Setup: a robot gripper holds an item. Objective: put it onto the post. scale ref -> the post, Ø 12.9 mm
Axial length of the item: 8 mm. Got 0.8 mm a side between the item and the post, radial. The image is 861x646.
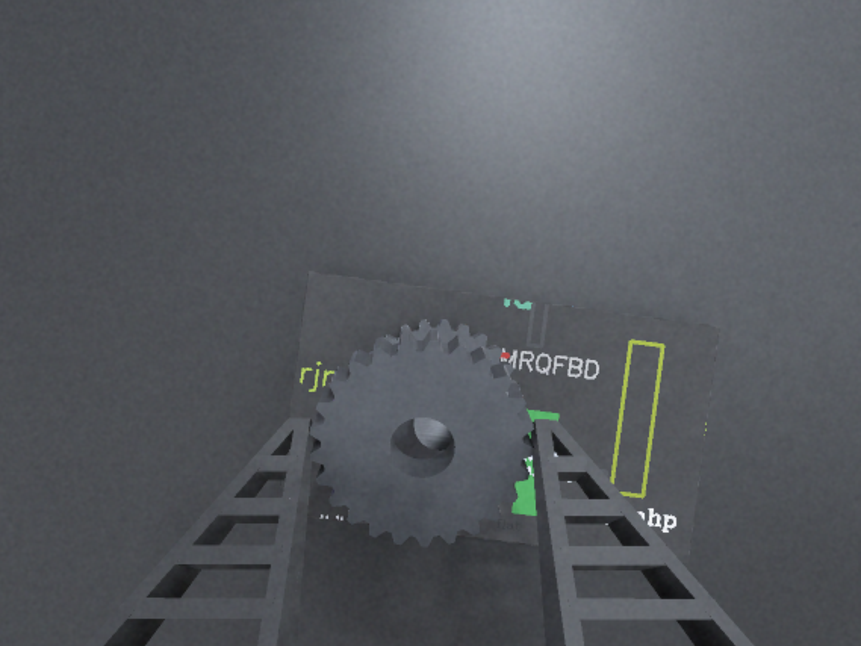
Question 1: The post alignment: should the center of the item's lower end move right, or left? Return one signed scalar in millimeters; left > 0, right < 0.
-4.5

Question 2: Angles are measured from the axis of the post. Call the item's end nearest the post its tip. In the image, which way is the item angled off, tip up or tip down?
Tip up

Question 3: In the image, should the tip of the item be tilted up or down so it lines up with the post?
down
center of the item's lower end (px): [422, 431]
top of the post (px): [440, 424]
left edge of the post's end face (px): [414, 424]
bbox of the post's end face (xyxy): [414, 398, 466, 450]
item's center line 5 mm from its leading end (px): [422, 441]
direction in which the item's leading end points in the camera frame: [-0.01, -0.21, 0.98]
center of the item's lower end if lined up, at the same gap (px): [441, 431]
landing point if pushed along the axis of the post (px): [422, 424]
